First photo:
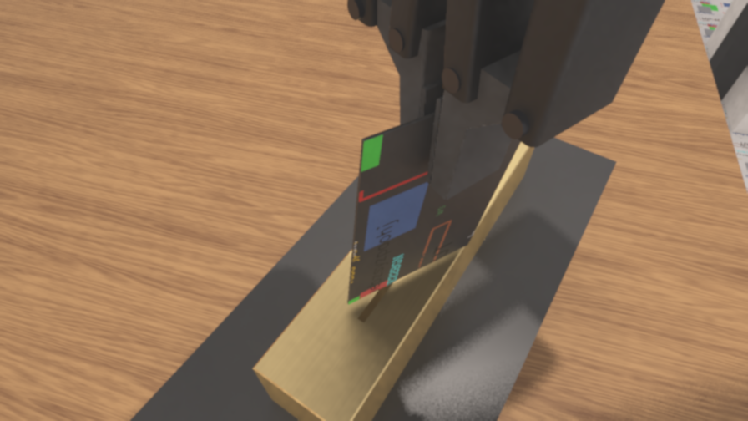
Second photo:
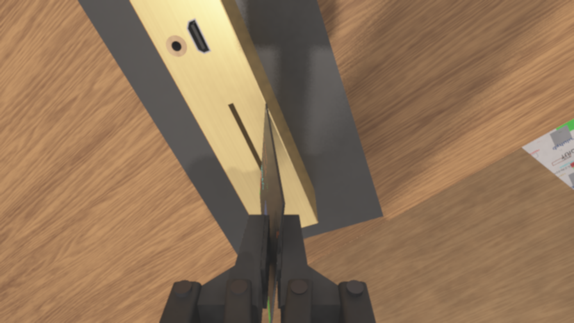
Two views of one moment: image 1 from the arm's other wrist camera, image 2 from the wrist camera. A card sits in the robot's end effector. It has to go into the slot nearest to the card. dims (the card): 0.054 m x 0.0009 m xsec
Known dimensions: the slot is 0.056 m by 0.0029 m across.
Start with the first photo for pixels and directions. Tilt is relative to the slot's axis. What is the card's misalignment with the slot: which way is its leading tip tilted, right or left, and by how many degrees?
Left, 5.7 degrees
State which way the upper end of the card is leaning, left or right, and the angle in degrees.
Right, 5.7 degrees
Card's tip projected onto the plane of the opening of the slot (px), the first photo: [410, 275]
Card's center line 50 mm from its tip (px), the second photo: [269, 206]
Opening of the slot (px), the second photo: [252, 149]
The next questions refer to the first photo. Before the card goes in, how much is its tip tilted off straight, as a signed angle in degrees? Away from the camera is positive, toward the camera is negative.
+3.8°
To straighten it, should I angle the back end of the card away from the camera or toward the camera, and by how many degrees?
Away from the camera, 3.8 degrees
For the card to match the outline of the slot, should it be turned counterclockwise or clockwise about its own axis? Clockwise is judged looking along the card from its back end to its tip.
Counterclockwise
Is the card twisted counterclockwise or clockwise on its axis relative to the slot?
Clockwise
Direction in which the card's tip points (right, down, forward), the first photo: [-0.09, 0.56, 0.83]
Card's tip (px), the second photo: [263, 151]
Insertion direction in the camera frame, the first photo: [0.00, 0.62, 0.78]
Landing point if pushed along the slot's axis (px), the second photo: [263, 149]
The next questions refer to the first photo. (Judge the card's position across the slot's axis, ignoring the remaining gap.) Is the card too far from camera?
No
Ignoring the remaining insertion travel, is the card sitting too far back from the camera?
No.
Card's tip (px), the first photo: [410, 272]
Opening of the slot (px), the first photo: [401, 264]
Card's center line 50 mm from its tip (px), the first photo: [436, 195]
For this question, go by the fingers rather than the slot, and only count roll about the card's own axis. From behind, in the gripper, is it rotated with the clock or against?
with
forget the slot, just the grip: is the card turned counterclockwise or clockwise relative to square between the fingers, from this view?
clockwise
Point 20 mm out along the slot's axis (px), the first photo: [403, 235]
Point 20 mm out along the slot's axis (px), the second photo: [249, 168]
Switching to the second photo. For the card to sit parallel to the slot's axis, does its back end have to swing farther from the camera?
Yes
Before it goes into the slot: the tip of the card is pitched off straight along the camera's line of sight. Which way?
Away from the lens
